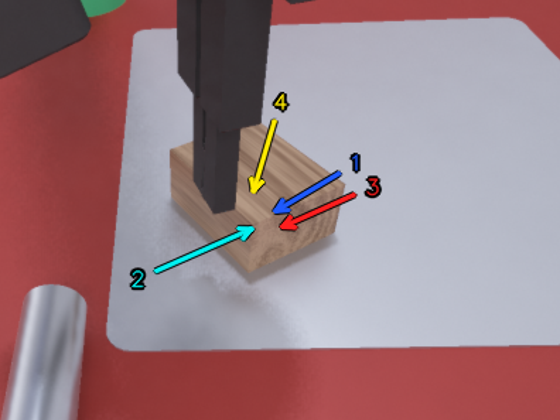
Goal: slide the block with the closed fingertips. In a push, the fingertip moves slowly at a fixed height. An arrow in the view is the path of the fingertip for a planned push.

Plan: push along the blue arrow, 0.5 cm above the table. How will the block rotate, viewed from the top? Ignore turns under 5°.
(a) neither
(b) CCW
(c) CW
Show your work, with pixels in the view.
The push goes from (338, 173) to (275, 211).
In the view, it goes mostly left.
The center of mass is at (251, 190). Projected to the push's height, it's at (250, 206).
The push's line passes below the center of mass.
Pushing left, below the center of mass, turns it clockwise.
Answer: c
